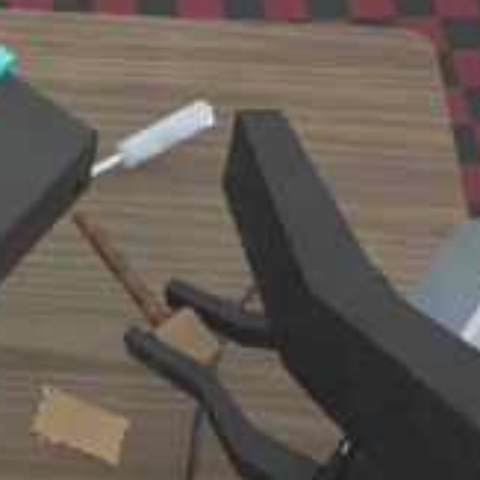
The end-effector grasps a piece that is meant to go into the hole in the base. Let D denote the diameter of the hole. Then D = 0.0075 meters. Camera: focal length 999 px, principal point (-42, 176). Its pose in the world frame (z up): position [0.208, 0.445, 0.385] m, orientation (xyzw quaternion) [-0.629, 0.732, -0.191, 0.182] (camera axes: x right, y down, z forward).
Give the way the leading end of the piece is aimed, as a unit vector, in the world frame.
[0.84, 0.47, 0.29]

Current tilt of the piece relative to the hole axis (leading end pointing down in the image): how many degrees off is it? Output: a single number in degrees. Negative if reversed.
-17

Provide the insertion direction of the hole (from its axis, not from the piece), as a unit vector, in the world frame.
[0.76, 0.65, 0.00]

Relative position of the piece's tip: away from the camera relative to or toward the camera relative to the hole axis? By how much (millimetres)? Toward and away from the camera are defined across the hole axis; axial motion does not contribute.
Hard to tell from this view: probably between 4.0 mm away and 20.0 mm away. I'd look again from closer, or from another side.

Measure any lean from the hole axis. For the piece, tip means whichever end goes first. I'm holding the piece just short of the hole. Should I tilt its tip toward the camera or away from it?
Away from the camera.

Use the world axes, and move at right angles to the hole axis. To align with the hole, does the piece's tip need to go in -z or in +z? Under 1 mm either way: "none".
+z

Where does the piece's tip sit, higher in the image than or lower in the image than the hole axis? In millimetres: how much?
6.3 mm lower

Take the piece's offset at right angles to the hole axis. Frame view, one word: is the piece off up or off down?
down

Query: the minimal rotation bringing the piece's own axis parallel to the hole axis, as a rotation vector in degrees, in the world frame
[-11, 13, 11]

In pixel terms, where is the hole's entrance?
(76, 188)

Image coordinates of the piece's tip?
(78, 213)

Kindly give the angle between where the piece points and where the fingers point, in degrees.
37

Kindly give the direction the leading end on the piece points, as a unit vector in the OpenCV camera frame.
[-0.59, -0.79, 0.15]

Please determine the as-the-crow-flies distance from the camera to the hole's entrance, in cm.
34.5 cm

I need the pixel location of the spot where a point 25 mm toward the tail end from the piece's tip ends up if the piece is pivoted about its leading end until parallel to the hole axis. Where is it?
(137, 254)

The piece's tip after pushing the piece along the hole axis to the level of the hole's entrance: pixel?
(70, 207)
